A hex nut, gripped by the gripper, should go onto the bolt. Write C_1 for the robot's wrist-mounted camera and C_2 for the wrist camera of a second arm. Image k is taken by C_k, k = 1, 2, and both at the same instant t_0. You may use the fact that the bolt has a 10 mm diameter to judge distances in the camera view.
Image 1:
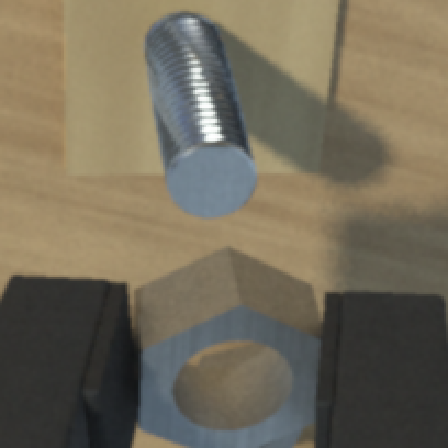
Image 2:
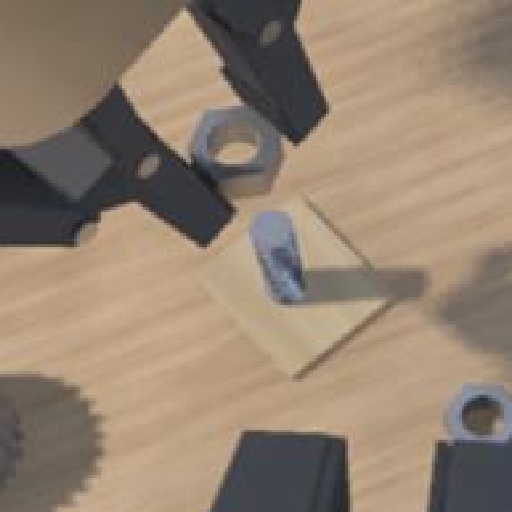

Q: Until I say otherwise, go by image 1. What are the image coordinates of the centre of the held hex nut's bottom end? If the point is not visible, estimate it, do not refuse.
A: [220, 324]

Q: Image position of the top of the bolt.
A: [212, 182]

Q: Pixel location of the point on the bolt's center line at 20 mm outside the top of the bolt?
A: [237, 299]

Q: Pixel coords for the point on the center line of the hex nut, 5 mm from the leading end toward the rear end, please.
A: [227, 360]

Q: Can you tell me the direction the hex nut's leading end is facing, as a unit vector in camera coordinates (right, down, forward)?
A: [-0.20, -0.63, 0.74]

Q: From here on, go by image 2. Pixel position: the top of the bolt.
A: [270, 227]

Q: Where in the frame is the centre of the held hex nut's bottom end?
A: [240, 165]

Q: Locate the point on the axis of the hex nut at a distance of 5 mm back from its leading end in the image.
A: [236, 151]

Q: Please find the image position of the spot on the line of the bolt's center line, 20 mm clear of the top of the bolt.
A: [258, 179]

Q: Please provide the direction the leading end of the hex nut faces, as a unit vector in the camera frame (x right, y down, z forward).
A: [-0.06, 0.32, 0.94]

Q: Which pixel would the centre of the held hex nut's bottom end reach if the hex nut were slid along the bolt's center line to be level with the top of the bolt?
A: [257, 228]

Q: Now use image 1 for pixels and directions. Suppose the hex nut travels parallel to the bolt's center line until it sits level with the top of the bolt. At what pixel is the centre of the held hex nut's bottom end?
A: [190, 170]

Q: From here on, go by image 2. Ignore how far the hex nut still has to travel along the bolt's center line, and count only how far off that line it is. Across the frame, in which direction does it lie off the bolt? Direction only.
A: left

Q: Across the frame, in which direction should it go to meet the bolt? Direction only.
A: right

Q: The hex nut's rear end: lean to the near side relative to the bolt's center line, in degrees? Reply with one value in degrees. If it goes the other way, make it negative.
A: 0.0

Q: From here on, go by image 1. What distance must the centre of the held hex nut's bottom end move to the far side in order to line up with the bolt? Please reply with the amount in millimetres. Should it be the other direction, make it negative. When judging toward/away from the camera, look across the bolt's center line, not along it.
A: 2.1

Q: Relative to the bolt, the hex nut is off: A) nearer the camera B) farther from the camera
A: A

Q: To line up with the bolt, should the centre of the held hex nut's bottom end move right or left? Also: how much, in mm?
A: 2.0 mm right
